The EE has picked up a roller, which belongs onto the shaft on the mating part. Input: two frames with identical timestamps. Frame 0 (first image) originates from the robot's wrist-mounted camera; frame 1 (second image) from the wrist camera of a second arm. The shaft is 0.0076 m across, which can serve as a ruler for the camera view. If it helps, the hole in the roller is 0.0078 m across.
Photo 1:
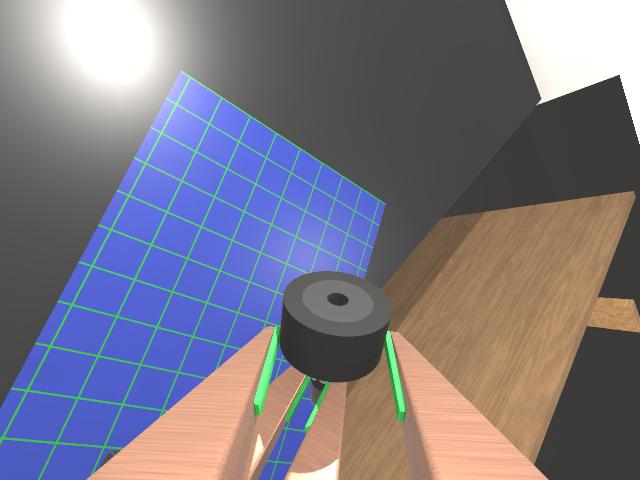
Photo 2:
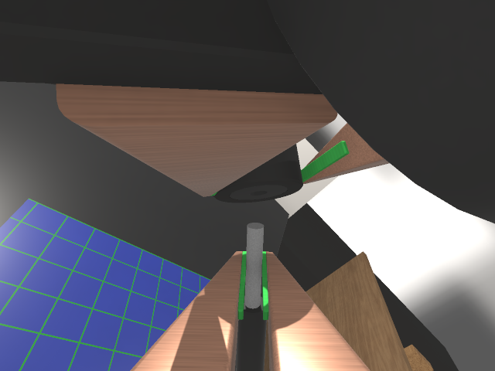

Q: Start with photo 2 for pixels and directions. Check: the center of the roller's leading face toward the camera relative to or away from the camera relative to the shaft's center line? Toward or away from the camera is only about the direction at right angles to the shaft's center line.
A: toward
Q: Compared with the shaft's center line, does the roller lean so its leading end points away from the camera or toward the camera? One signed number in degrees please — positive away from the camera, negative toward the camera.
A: -28
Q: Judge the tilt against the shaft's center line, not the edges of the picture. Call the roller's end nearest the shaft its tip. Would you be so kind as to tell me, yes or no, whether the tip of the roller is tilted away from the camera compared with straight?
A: No
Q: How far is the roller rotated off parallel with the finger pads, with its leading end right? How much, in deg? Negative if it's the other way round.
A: -6
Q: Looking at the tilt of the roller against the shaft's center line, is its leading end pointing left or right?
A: right
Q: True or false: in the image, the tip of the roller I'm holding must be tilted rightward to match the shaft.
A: False
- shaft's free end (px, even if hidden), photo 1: (328, 351)
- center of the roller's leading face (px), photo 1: (330, 342)
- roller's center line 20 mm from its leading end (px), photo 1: (337, 299)
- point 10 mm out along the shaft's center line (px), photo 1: (329, 343)
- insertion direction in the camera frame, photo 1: [-0.05, 0.58, 0.81]
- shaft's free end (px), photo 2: (255, 225)
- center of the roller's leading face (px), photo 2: (258, 193)
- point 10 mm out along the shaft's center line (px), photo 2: (256, 204)
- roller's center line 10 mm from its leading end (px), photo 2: (255, 171)
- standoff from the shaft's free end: 15.5 mm
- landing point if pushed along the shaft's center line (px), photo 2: (257, 226)
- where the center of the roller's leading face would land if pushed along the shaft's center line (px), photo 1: (328, 355)
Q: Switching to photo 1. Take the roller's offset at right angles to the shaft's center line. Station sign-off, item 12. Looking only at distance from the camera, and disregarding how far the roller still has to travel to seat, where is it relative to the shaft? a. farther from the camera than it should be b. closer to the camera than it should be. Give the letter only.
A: b
